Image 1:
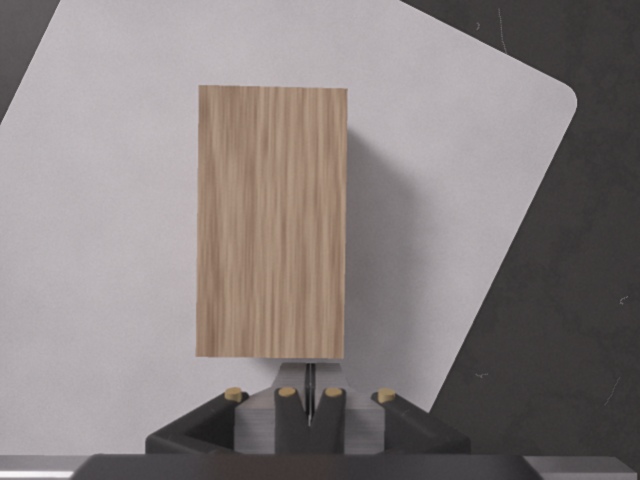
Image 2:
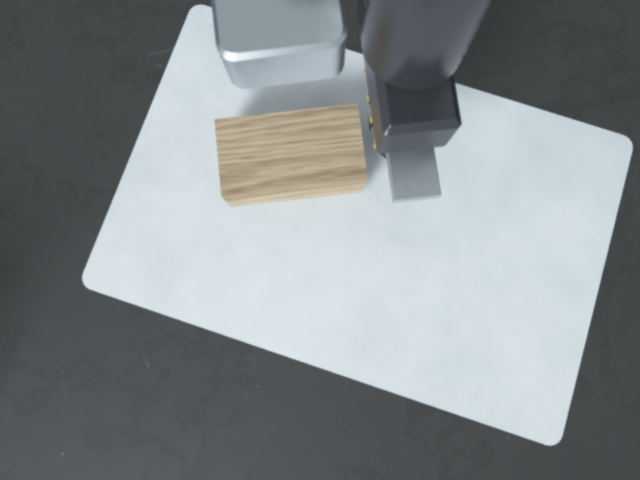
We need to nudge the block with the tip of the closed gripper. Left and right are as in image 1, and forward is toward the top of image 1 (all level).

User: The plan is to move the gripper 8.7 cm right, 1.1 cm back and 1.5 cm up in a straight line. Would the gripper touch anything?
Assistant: No
